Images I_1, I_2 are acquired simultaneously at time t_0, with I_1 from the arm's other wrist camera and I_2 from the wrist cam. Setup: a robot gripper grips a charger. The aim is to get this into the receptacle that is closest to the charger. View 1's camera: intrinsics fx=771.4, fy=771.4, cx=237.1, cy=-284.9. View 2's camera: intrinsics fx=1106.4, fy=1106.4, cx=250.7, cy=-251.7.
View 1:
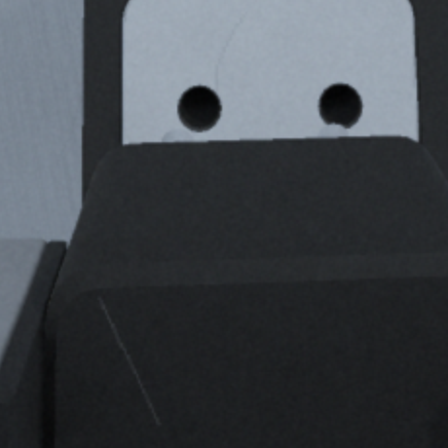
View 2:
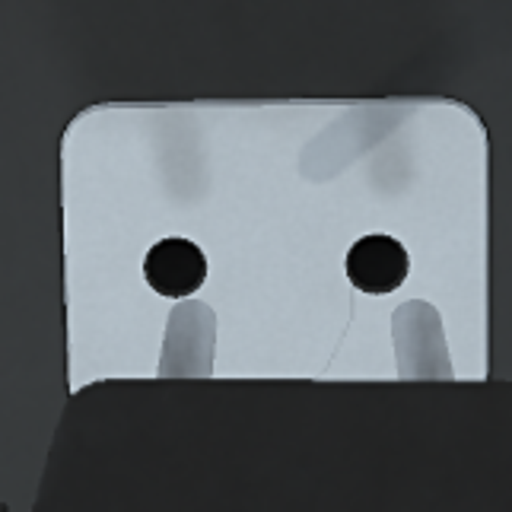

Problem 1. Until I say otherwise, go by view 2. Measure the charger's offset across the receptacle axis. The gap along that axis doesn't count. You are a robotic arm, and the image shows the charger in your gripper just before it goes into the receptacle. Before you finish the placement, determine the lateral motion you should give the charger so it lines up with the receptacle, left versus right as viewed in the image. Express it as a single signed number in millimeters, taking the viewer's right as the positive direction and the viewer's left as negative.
-2.1 mm
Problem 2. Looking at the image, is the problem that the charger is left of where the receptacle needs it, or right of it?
It's right of it.
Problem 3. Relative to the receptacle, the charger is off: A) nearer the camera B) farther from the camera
A
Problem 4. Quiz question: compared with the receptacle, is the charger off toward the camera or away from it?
Toward it
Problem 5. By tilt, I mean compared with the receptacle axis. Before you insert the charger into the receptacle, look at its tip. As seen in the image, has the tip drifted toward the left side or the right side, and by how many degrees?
The right side, 2 degrees
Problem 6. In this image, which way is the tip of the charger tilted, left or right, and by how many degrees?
Right, 2 degrees
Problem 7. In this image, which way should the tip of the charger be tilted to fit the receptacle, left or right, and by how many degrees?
Left, 2 degrees
